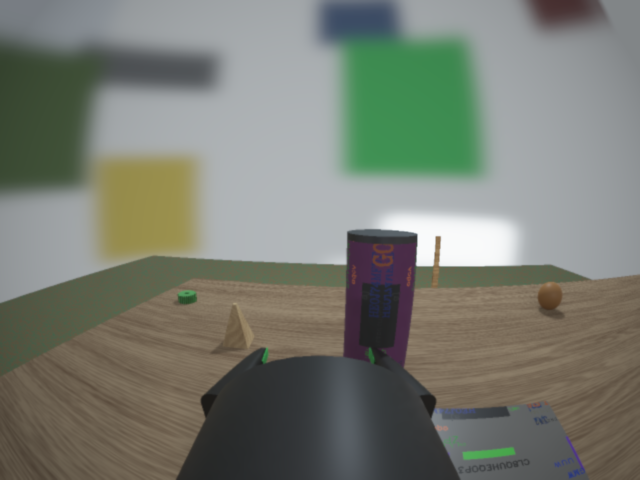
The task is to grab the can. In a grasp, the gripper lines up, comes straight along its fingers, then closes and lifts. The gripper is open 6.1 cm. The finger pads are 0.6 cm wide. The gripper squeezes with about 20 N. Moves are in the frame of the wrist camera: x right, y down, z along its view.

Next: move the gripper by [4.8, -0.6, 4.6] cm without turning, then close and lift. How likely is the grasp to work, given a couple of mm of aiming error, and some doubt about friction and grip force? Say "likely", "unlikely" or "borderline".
likely

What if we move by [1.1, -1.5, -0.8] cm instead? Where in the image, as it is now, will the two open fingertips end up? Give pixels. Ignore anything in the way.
[284, 333] and [391, 332]

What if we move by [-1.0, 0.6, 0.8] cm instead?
[255, 353] and [350, 354]
